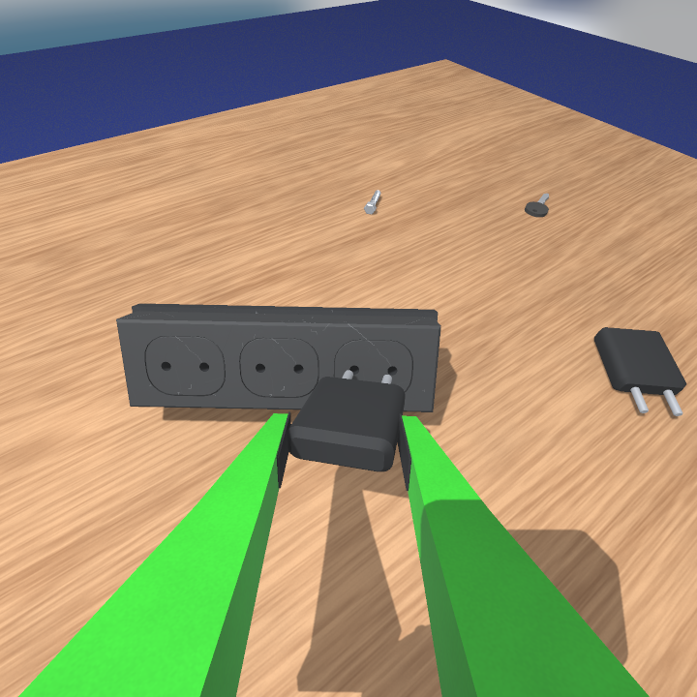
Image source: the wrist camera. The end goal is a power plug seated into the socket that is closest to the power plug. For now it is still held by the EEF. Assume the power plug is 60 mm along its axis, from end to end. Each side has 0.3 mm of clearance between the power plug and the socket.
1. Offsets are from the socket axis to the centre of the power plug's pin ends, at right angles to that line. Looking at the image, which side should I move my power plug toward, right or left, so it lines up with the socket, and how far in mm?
Right, 3 mm
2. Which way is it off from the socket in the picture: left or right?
Left
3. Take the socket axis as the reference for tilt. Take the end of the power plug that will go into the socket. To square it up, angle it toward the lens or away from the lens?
Away from the lens
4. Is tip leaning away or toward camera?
toward
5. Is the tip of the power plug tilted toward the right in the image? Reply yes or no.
yes
